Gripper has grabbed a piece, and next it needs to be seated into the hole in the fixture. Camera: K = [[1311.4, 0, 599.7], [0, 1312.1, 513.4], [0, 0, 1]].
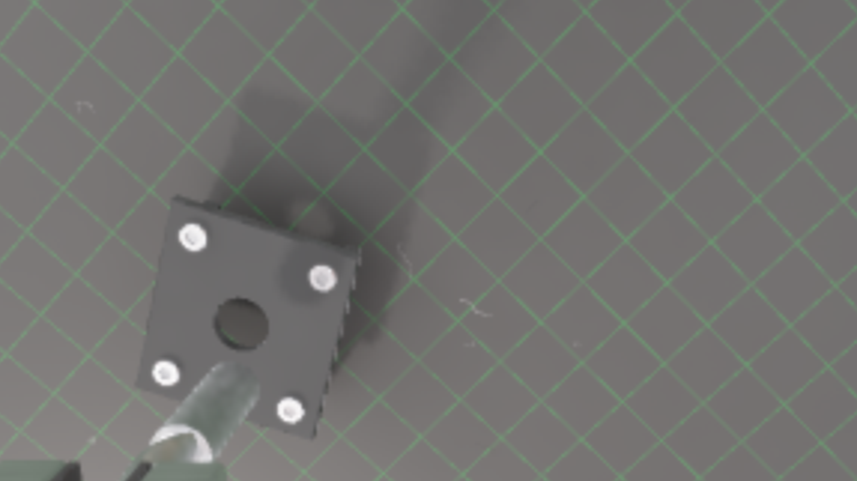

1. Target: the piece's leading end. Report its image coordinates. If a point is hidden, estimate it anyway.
(234, 385)
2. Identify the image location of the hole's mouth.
(241, 325)
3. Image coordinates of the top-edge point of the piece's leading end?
(231, 364)
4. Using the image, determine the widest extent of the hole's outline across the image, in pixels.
58
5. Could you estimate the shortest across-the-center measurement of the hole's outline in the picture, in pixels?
51
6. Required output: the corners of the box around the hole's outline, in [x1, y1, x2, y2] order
[213, 298, 269, 351]
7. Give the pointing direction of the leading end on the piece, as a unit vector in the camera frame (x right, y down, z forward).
[0.00, -0.42, 0.91]
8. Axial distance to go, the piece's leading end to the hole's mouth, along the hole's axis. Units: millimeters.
15.7 mm
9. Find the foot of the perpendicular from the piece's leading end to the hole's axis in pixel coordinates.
(219, 349)
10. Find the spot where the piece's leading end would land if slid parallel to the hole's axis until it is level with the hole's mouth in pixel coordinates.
(255, 358)
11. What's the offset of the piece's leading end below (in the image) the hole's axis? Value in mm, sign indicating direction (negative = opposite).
+6.8
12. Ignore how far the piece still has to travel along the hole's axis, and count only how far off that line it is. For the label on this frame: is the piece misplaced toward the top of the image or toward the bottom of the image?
Bottom
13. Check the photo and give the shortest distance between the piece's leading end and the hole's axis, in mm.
7.0
